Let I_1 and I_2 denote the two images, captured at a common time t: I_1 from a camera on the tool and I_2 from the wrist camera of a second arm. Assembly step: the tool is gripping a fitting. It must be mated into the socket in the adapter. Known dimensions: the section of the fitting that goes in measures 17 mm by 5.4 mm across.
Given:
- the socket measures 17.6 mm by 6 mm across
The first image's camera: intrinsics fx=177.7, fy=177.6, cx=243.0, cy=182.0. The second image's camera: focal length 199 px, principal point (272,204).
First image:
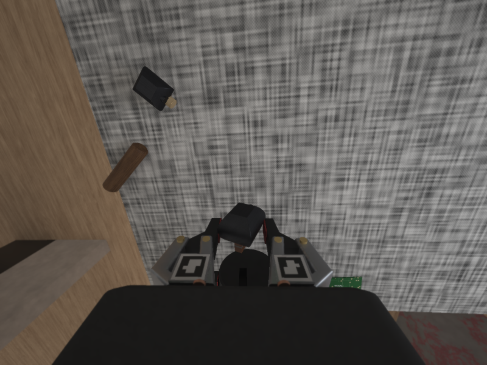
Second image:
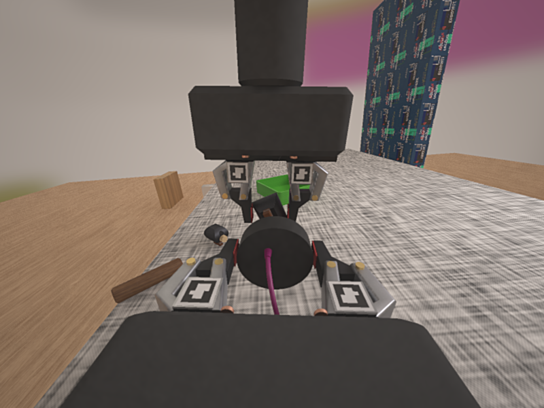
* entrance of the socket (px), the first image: (243,277)
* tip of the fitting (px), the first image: (243,244)
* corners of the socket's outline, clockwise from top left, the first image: (239,268), (246,268), (247,288), (238,288)
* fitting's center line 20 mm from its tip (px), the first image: (242,222)
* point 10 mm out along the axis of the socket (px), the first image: (243,268)
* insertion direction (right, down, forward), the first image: [-0.01, 0.92, 0.40]
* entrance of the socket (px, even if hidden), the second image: (269,236)
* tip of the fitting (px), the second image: (270,222)
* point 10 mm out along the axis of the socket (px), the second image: (269,228)
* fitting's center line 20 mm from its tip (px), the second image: (270,211)
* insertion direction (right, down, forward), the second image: [-0.03, 0.41, -0.91]
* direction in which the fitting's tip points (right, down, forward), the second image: [-0.01, 0.41, -0.91]
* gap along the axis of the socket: 28.3 mm
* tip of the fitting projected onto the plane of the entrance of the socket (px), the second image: (268,242)
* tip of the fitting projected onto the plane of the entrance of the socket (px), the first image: (242,272)
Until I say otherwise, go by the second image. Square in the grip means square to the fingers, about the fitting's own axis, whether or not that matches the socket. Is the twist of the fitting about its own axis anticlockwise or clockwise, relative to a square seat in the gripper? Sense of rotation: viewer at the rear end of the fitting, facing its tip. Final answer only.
clockwise
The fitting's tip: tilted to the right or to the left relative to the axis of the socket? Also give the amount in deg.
0.7° right
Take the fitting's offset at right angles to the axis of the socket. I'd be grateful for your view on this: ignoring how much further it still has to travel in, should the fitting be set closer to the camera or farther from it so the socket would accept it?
closer
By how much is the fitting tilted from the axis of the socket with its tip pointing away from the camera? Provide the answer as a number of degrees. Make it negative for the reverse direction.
0.0
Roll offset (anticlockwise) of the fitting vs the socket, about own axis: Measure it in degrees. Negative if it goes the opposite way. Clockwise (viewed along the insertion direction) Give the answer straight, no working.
-24.2
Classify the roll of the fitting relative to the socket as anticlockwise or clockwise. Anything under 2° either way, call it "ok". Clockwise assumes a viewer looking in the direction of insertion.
clockwise
